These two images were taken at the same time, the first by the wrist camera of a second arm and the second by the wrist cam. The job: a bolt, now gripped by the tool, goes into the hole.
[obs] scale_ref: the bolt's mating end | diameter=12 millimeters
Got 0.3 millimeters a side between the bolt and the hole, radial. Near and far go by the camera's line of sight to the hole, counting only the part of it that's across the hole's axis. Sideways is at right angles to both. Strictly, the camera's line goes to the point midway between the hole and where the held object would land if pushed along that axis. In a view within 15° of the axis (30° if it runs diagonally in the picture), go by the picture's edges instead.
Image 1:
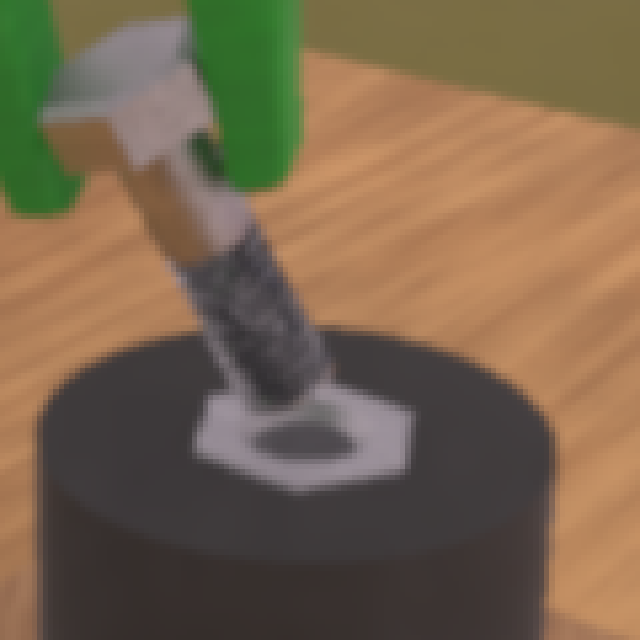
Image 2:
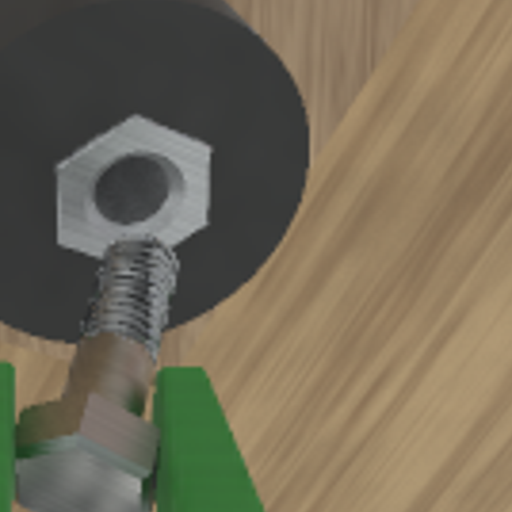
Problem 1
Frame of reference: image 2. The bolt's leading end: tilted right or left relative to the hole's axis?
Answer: right

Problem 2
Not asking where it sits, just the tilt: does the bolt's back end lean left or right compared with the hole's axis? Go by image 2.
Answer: left

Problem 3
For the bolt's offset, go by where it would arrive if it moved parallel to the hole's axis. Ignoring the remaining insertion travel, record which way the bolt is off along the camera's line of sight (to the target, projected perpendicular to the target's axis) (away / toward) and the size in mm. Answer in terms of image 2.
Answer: Away, 5.1 mm

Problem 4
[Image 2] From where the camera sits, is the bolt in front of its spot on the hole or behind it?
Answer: behind

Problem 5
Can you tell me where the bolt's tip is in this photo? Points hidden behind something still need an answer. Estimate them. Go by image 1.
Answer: (289, 386)

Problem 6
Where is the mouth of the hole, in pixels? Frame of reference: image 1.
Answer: (304, 430)

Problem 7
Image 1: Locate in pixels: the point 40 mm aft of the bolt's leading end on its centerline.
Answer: (139, 107)

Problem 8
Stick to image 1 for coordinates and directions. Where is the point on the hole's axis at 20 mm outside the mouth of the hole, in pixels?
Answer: (309, 278)

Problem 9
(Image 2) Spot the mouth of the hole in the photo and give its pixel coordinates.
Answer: (135, 197)

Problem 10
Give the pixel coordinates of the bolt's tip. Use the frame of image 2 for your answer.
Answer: (141, 260)

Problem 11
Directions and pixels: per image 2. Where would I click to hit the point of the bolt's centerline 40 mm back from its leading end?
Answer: (87, 458)

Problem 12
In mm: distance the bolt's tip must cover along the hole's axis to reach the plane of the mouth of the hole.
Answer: 8.8 mm

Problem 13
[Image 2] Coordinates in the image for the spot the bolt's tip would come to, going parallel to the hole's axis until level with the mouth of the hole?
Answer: (126, 231)

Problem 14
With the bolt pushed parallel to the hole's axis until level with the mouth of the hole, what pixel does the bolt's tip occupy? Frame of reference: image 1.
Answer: (287, 452)

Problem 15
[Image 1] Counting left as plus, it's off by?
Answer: 2.0 mm

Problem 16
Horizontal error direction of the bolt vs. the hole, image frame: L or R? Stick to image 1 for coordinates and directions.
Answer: L
